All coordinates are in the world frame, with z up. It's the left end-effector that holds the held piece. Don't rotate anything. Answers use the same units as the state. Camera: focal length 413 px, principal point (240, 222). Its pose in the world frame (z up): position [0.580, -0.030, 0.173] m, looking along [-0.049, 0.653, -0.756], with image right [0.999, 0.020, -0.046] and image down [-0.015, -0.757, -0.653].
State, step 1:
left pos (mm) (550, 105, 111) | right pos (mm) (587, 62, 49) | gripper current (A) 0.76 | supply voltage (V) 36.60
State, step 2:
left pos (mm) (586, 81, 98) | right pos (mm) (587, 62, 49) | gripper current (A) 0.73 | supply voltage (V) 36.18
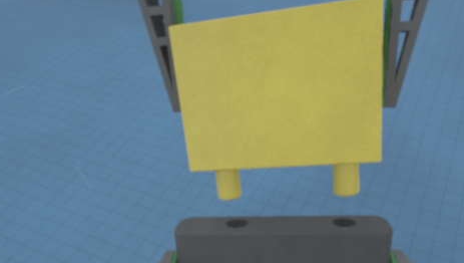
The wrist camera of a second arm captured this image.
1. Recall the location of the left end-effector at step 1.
(550, 105, 111)

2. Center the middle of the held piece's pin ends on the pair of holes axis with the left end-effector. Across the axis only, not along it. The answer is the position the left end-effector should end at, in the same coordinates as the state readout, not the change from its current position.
(588, 89, 93)

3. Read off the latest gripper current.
0.73 A
